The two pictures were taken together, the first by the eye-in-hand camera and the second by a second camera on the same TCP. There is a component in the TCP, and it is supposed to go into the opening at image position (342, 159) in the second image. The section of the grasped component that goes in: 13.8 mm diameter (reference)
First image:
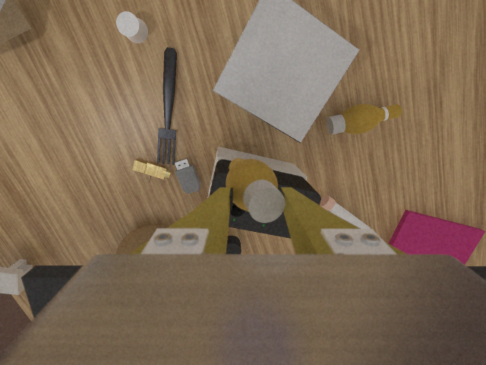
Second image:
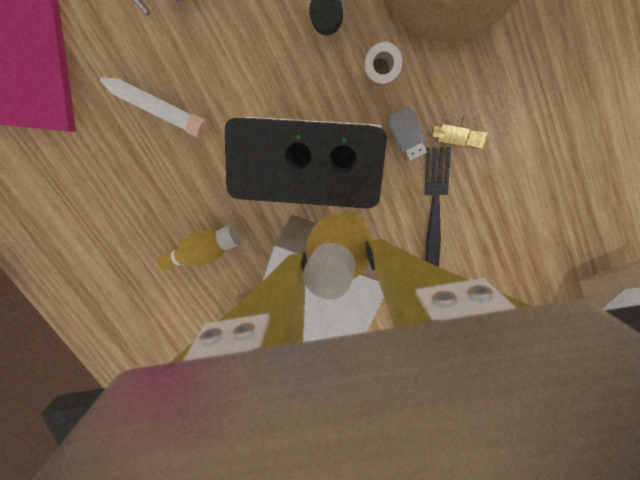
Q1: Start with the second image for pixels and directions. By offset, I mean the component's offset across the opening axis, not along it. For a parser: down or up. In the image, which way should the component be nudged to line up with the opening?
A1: up
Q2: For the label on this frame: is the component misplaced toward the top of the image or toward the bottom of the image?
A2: Bottom
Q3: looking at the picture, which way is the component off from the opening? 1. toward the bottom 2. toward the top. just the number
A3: 1
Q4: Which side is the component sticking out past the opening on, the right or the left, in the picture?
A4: right
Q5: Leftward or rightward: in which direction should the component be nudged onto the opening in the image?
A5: Leftward
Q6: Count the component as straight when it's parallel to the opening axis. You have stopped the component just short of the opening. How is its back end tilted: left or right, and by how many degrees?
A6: Left, 8°
